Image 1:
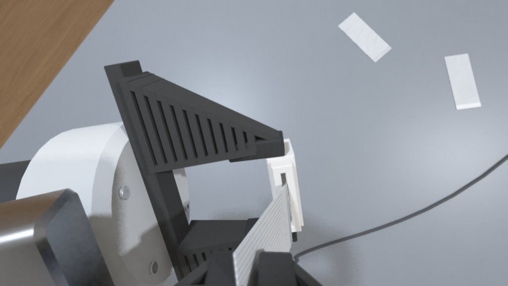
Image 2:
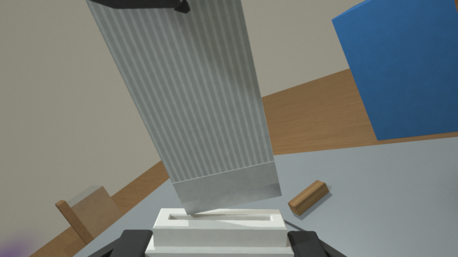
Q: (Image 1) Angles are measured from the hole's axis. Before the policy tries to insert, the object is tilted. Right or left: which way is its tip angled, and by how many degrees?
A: Right, 13.1 degrees

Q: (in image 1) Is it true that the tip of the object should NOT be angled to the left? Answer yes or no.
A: no

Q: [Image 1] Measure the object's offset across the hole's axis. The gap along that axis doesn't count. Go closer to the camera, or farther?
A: Closer.

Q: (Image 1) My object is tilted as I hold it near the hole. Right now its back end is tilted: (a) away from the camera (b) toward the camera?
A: b
